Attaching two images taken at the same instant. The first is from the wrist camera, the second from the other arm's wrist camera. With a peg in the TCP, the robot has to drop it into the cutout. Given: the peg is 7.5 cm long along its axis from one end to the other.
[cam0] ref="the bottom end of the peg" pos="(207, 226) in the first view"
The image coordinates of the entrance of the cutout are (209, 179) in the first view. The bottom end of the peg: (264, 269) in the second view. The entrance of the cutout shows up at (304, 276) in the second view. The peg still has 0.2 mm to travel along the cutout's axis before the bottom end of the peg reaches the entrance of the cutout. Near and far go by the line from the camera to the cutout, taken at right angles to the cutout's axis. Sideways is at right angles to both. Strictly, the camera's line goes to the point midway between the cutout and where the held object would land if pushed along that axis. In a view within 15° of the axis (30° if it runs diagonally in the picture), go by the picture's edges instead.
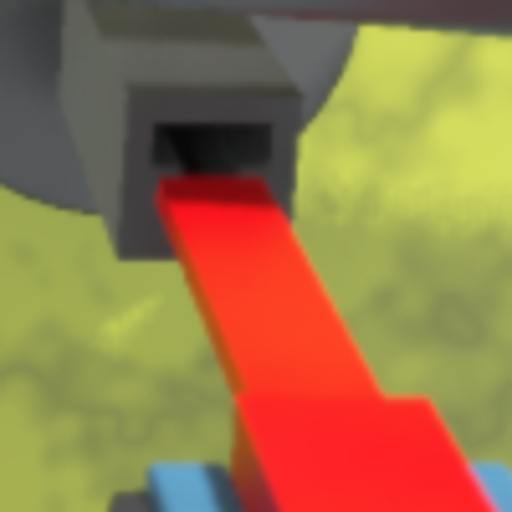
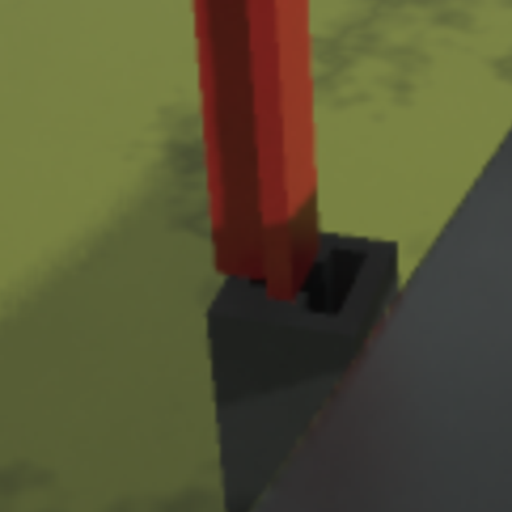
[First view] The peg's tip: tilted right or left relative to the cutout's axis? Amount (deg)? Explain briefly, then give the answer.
Tip at (207, 226)
50 mm back along its center line: (316, 465)
If it were straight, that would be at (323, 469)
The difference has a component of 5.1 px left
At about 16.2 px/mm, that's 5.1 / 16.2 = 0.3 mm
Its back end leans asin(0.3 / 50) = 0° that way
So: 0°

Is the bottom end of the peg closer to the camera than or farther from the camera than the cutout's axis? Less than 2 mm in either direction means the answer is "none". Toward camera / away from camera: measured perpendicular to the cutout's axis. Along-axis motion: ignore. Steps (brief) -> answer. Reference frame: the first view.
The first view: tip at (207, 226), cutout at (209, 179)
The second view: tip at (264, 269), cutout at (304, 276)
Let g be the gap along the axis, d the offset away from the first view's camera, and s the offset to the right in the first view
s ≈ -1.8 mm
In the first view it looks 3.3 mm out along the axis: 0.32 g + 0.95 d + 0.01 s = 3.3
In the second view it looks 0.9 mm out along the axis: 0.79 g - 0.09 d - 0.6 s = 0.9
Solving: g = 0.2 mm, d = 3.4 mm
So: farther
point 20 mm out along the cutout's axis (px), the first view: (249, 258)
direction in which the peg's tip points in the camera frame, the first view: [0.06, -0.33, 0.94]
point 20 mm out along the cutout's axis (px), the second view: (292, 91)
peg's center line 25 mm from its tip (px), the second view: (248, 33)
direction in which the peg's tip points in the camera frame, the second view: [0.00, 0.89, 0.46]
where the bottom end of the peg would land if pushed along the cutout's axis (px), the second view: (264, 271)
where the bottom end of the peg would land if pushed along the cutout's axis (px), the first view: (206, 225)
